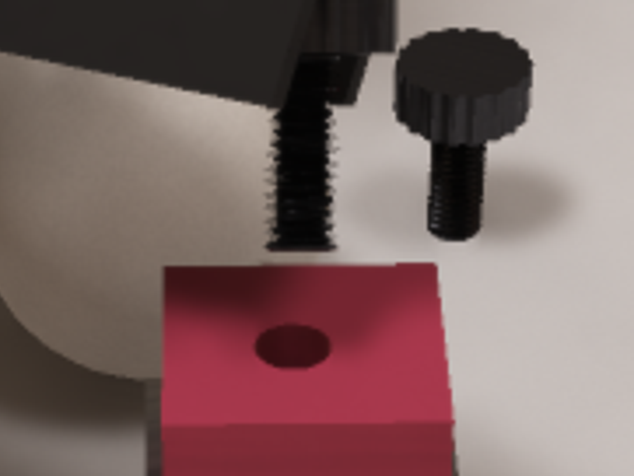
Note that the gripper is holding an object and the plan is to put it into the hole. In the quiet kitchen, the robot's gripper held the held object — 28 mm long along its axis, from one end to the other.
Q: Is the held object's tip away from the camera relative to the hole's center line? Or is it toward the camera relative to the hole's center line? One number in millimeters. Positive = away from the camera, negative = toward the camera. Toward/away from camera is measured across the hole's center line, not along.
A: -0.6

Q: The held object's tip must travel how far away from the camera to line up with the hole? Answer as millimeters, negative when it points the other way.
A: 0.6

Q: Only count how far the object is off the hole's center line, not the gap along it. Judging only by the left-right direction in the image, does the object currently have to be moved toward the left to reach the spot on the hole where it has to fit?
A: Yes

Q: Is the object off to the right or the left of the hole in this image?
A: The right

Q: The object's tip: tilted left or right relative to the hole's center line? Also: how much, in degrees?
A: 1° right

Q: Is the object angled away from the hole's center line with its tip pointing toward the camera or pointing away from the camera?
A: toward

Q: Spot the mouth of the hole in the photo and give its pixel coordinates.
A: (292, 346)

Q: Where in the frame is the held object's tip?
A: (301, 250)

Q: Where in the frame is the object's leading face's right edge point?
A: (338, 250)

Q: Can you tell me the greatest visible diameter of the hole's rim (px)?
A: 77

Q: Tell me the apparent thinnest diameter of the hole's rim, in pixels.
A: 45

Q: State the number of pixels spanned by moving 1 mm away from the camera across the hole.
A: 5.5

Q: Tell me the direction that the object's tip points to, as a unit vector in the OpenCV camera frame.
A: [0.01, 0.98, 0.18]

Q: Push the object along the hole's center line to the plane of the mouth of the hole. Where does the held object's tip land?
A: (299, 350)

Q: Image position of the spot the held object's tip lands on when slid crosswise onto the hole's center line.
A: (294, 246)
